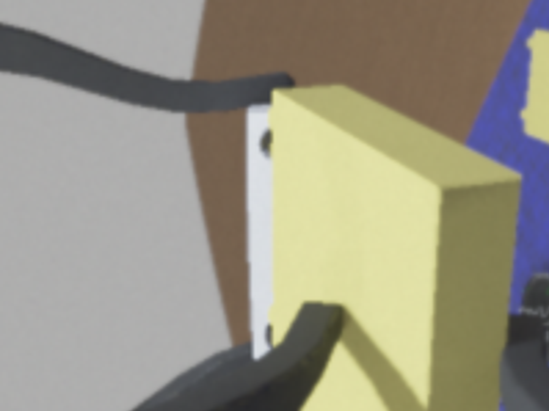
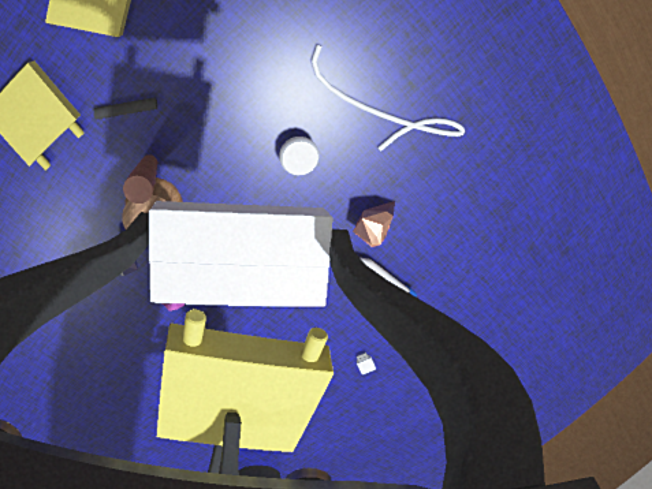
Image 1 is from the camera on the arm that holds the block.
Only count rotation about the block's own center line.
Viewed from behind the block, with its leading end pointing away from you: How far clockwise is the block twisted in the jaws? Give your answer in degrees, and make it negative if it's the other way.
2
